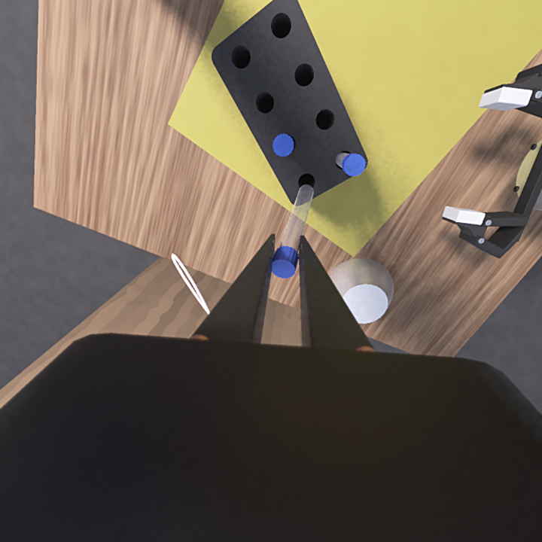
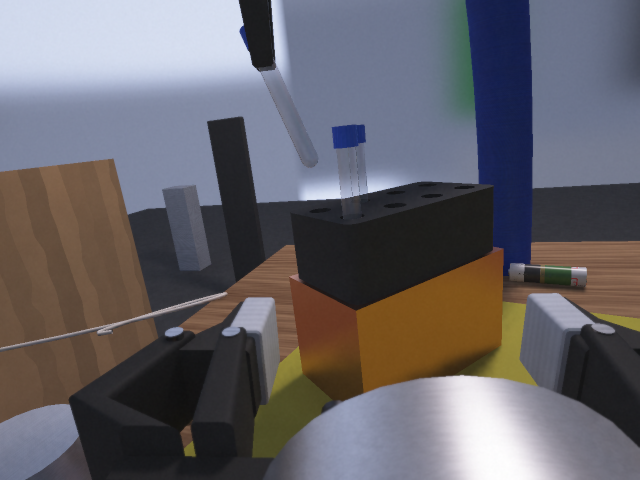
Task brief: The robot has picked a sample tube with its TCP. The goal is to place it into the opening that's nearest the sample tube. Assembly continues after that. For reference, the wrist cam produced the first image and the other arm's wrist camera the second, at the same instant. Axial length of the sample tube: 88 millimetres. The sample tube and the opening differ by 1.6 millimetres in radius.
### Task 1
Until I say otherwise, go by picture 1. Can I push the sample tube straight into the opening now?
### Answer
No. Swing the sample tube's tail end 8 deg to the right and 18 deg toward the top of the picture, pivoting on its tip. Then push it straight in.
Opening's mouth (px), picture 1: (306, 182)
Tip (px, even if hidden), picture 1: (307, 188)
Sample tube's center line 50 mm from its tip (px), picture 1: (295, 227)
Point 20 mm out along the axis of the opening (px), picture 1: (307, 185)
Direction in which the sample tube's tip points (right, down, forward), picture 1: [0.23, -0.66, 0.71]
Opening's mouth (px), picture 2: (320, 210)
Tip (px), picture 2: (313, 166)
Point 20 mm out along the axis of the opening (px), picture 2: (316, 178)
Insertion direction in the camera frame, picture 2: [0.11, 0.96, 0.27]
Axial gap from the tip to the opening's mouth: 27.3 mm
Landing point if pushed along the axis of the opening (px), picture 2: (318, 210)
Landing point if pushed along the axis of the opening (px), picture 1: (306, 183)
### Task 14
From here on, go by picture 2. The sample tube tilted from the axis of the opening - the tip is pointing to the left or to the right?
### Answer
Right
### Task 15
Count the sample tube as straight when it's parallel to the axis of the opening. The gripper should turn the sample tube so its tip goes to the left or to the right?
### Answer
So the tip goes to the left.
